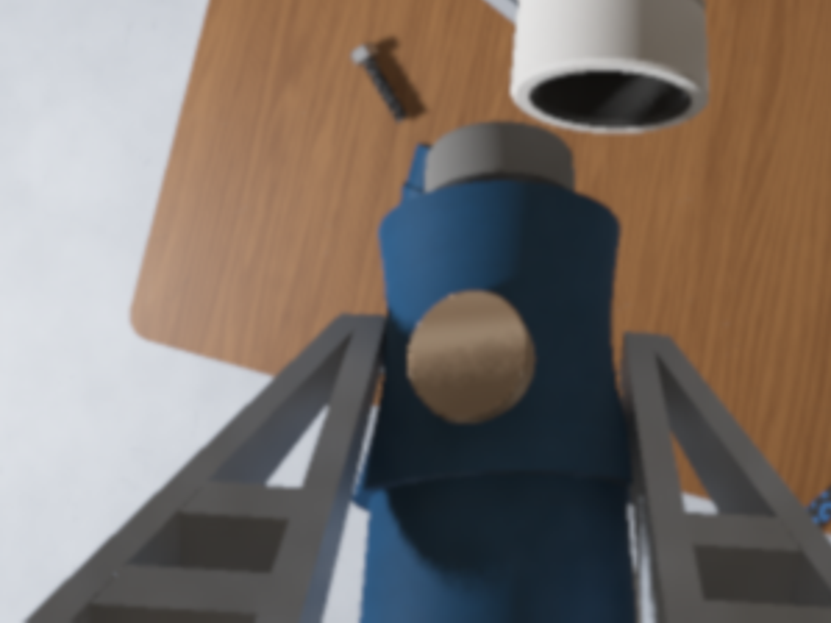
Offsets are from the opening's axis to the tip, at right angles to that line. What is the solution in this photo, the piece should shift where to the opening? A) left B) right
B

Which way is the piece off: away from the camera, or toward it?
toward

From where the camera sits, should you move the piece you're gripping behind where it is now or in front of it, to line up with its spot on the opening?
Behind

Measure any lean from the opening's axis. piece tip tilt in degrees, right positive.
-5

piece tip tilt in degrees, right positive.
-5

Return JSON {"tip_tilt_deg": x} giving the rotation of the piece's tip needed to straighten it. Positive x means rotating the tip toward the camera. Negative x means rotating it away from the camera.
{"tip_tilt_deg": 11}

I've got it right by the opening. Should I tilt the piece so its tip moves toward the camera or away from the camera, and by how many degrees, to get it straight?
Tip toward the camera, 11°
